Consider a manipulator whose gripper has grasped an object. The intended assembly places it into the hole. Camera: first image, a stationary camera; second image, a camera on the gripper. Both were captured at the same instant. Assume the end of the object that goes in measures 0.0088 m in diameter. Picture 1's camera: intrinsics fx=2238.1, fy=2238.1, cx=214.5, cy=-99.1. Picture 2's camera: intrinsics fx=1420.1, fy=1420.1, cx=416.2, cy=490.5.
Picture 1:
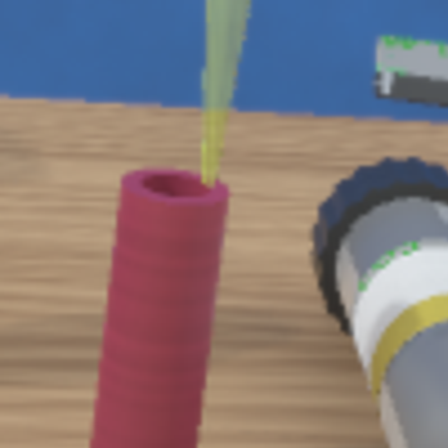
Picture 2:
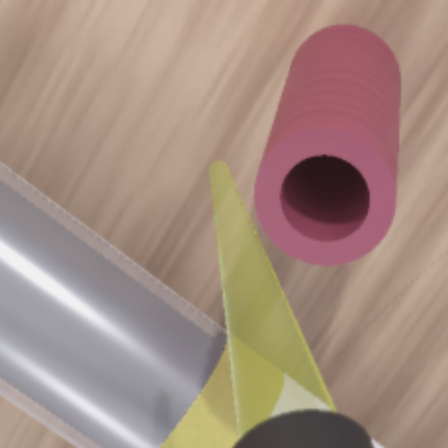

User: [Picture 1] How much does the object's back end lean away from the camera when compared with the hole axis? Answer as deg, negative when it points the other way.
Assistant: 20
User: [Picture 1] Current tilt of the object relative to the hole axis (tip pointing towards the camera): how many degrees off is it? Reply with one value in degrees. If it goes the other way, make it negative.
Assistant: 20
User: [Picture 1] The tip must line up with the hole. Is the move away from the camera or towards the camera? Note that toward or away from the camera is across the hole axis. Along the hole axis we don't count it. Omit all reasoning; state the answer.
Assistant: Away
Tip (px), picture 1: [208, 185]
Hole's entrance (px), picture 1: [175, 186]
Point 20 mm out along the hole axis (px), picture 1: [193, 42]
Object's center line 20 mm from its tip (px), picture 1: [225, 31]
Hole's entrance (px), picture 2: [325, 199]
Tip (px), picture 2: [218, 168]
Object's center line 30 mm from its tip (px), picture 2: [269, 356]
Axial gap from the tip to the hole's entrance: 4.1 mm
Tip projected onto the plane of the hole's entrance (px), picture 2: [223, 155]
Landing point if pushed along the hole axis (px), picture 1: [204, 215]
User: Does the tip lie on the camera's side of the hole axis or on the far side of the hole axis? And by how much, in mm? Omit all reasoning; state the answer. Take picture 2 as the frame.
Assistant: Camera's side, 1.3 mm
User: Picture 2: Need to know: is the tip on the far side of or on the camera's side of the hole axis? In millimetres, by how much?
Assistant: Camera's side, 1.3 mm
